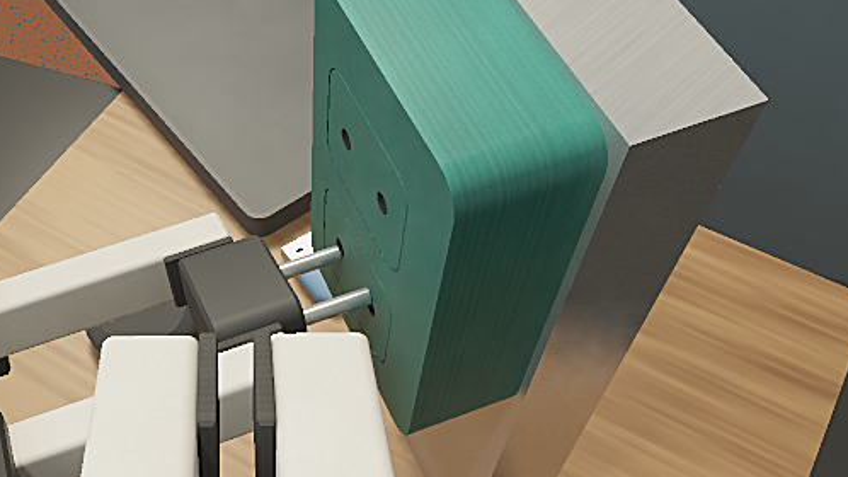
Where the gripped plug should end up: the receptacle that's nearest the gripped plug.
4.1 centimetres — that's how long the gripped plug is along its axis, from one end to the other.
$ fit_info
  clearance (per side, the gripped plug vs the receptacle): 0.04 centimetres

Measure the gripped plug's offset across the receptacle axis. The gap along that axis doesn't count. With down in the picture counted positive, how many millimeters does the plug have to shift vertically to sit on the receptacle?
0.7 mm
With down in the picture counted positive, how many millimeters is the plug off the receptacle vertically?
-0.7 mm
